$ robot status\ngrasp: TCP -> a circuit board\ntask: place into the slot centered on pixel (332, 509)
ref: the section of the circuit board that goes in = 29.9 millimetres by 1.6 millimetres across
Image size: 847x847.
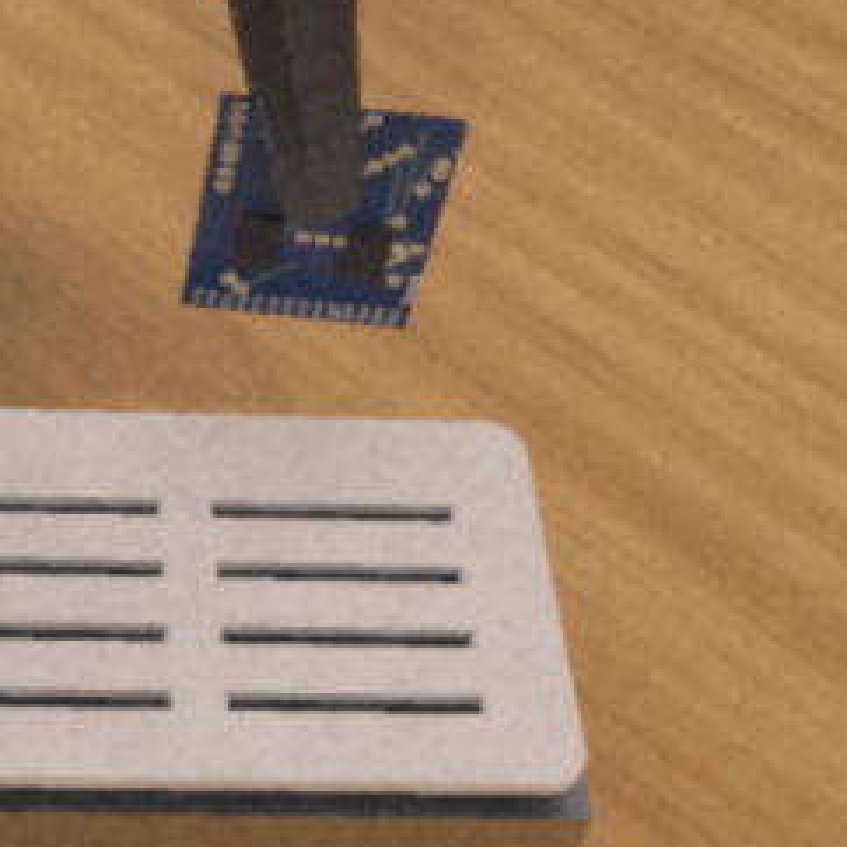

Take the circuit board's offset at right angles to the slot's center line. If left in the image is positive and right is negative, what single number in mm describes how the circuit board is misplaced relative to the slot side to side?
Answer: +10.9 mm
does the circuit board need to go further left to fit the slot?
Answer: no
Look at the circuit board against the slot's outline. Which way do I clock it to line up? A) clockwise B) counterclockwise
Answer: B
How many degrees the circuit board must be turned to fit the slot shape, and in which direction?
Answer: 5° counterclockwise
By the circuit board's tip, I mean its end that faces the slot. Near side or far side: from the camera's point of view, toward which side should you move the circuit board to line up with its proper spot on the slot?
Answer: Near side
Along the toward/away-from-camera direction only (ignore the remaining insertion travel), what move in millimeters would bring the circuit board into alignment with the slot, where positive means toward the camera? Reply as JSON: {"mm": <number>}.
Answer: {"mm": 24.8}
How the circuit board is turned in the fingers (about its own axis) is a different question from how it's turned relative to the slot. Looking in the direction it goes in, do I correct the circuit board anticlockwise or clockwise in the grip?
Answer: anticlockwise
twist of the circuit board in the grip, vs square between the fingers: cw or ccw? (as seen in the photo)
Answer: cw
